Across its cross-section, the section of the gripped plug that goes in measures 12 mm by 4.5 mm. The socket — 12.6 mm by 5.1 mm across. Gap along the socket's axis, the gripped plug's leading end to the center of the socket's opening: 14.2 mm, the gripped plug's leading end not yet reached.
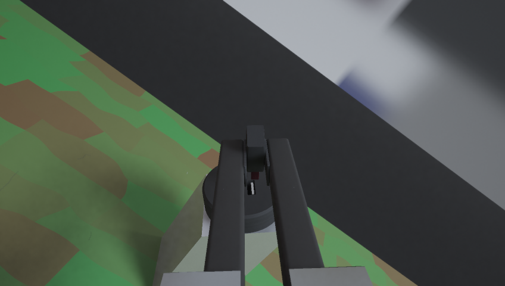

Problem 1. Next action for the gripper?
Swing the gripped plug's rear end 20° further from the camera, pivoting on its leading end. Turn it 2° anticlockwise, as seen from its rear end. Move the gripped plug 2.2 mm to the left. Then push it straight in.
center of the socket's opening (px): (251, 187)
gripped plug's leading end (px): (254, 170)
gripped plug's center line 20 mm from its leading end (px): (255, 153)
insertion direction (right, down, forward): [0.01, 0.79, 0.62]
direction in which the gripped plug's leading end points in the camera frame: [-0.01, 0.53, 0.85]
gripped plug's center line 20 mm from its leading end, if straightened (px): (254, 144)
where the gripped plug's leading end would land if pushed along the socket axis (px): (254, 187)
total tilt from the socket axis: 20°
